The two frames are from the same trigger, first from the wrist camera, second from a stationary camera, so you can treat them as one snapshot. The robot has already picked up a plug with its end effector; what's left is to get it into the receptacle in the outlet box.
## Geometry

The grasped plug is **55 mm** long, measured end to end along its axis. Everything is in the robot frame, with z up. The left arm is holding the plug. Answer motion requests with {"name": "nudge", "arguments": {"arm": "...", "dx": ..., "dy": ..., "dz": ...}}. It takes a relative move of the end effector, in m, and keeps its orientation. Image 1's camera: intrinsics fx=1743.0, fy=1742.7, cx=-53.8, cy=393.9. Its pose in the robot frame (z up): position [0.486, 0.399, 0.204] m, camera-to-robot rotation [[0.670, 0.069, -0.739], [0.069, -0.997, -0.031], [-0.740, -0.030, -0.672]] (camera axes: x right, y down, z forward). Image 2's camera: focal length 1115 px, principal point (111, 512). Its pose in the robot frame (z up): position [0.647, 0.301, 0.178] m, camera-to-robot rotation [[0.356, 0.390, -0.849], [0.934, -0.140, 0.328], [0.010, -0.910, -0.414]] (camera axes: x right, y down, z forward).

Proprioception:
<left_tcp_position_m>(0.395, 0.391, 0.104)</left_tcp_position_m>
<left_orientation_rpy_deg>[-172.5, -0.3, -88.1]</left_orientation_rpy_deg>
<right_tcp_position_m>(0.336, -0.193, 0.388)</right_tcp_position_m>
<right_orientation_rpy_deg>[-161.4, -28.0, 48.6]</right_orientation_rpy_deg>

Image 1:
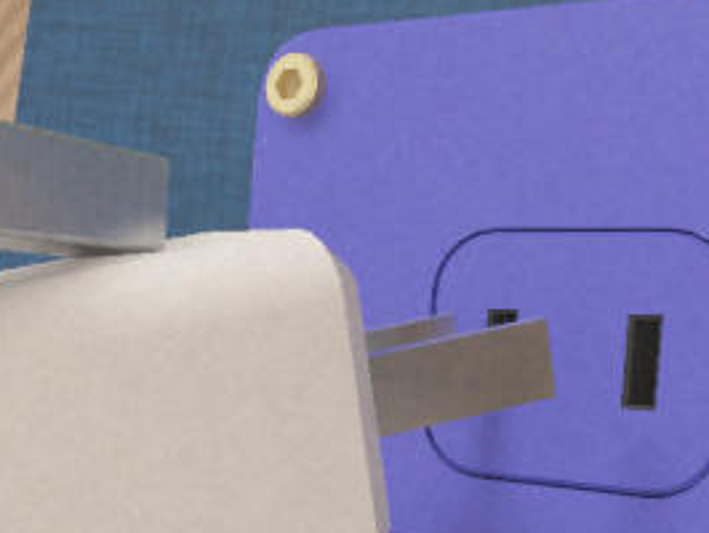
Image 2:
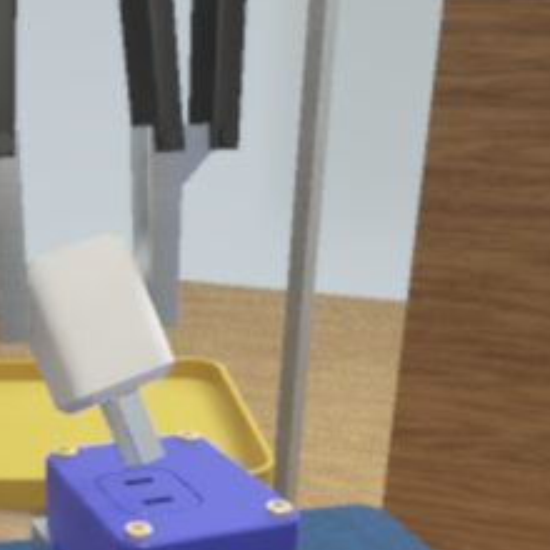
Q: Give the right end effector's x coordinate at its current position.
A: 0.336
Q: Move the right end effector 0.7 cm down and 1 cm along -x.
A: {"name": "nudge", "arguments": {"arm": "right", "dx": -0.010, "dy": 0.000, "dz": -0.007}}
